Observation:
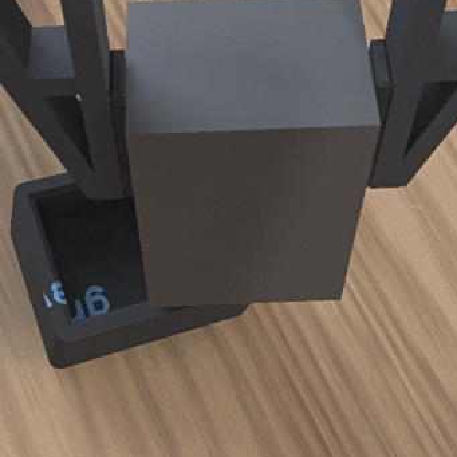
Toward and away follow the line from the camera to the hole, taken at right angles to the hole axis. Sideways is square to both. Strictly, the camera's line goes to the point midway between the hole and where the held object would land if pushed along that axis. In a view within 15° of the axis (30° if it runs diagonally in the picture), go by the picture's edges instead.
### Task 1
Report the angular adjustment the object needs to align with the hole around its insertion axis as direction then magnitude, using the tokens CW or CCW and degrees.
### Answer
CCW 19

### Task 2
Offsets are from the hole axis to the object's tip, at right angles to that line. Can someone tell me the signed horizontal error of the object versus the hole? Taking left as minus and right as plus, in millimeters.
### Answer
+15.0 mm

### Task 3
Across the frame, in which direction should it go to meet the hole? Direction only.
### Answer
left

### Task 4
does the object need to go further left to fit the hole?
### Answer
yes

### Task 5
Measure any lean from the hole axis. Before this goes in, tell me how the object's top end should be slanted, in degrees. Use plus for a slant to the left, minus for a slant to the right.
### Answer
-15°
